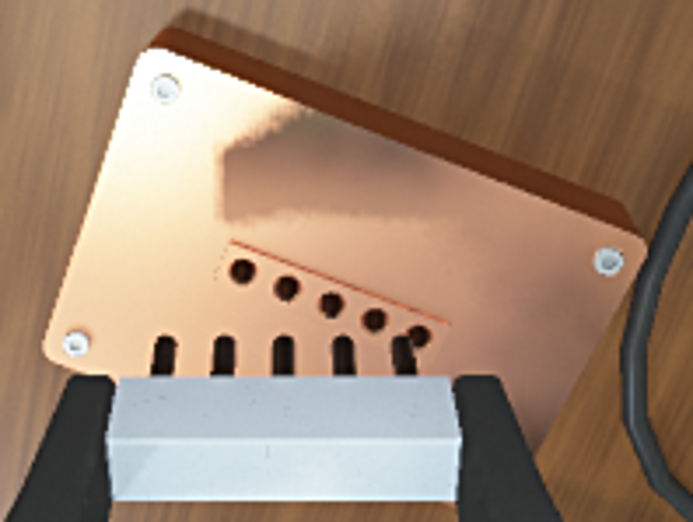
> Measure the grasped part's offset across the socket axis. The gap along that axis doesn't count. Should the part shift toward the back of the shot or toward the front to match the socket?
Toward the back
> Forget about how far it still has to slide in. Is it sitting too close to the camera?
Yes
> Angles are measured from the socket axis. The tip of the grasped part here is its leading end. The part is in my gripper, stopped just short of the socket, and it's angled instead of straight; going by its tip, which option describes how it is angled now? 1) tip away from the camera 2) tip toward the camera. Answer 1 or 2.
2
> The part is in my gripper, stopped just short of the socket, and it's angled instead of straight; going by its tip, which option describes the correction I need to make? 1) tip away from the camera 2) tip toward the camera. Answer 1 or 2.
1
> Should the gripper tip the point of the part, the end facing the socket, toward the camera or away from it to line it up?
Away from it
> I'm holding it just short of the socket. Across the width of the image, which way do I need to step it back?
To the right.
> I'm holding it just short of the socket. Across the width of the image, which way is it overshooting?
To the left.
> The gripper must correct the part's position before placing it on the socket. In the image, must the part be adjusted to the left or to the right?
To the right
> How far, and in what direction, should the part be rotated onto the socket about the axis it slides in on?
21 degrees clockwise
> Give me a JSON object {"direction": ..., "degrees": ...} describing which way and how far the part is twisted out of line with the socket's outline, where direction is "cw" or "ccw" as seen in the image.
{"direction": "ccw", "degrees": 21}
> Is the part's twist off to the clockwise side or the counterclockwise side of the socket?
counterclockwise
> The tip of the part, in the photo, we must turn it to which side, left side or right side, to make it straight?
right
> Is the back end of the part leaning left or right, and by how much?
Right, 4°
